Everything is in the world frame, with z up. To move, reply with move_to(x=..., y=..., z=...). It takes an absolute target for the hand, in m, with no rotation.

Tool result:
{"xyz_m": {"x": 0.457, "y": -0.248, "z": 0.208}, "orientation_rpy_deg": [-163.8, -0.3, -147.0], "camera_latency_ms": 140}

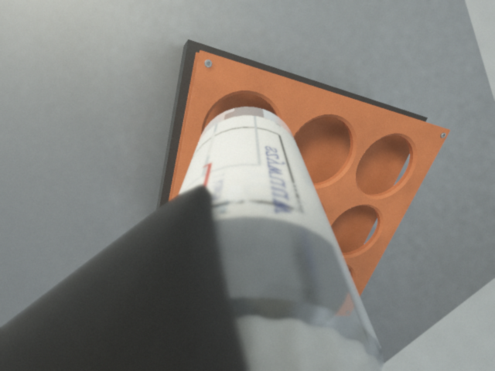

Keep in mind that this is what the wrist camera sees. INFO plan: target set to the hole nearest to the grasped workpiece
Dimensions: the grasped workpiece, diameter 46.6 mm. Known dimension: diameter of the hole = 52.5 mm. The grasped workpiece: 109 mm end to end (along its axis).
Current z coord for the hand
0.208

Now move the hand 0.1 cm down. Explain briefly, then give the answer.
Now at {"x": 0.457, "y": -0.248, "z": 0.208}
Move by {"x": 0.000, "y": 0.000, "z": -0.001}
x: 0.457 + 0.000 = 0.457
y: -0.248 + 0.000 = -0.248
z: 0.208 - 0.001 = 0.207
=> move_to(x=0.457, y=-0.248, z=0.207)

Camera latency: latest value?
140 ms
